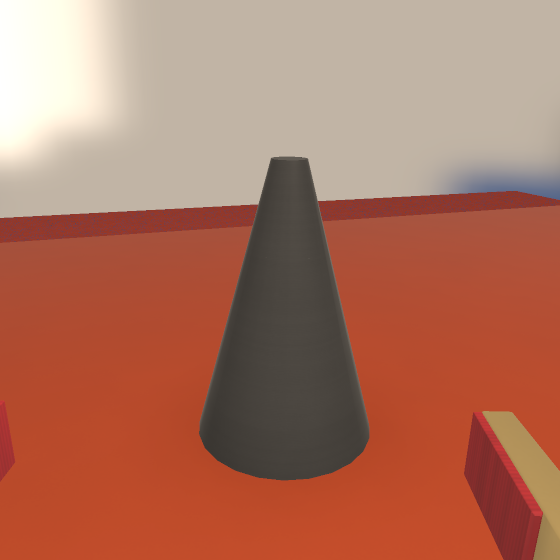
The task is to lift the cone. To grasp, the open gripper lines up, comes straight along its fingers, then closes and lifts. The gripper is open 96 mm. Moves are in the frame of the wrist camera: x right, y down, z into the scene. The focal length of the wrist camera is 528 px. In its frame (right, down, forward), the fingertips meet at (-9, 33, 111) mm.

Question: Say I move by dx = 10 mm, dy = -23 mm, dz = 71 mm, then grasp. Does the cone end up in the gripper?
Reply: No.
